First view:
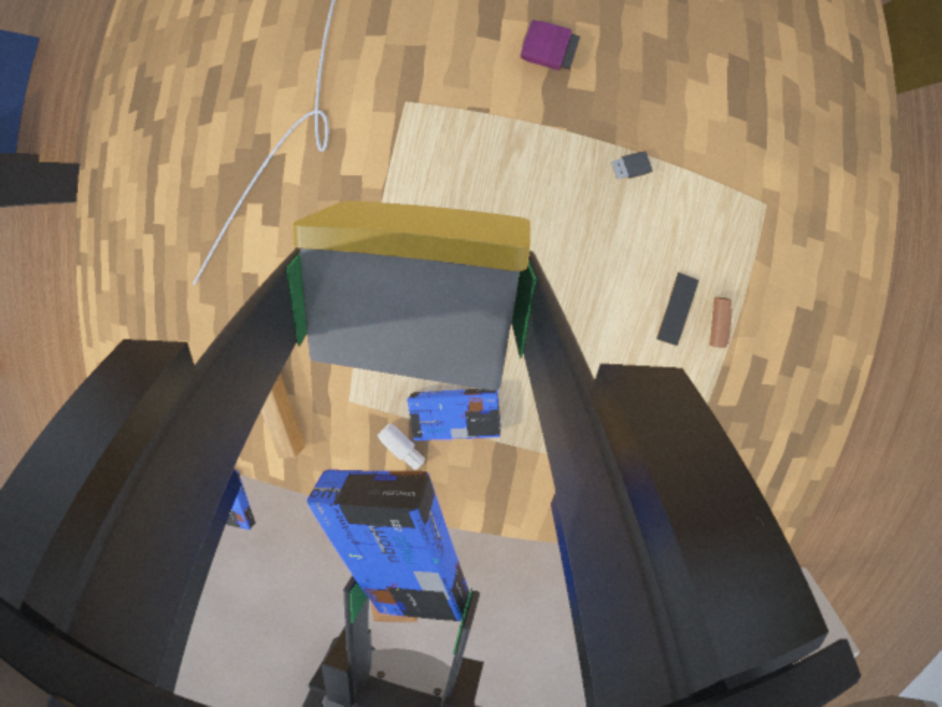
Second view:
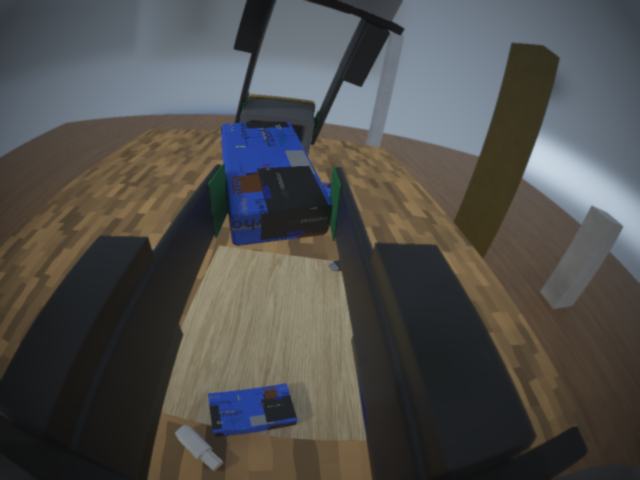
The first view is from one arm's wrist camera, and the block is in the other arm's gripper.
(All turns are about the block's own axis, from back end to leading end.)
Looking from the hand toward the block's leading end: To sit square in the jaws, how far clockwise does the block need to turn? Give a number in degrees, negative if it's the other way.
-5
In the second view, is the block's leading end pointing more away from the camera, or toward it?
Away
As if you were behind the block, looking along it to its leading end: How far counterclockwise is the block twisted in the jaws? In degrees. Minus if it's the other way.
-5
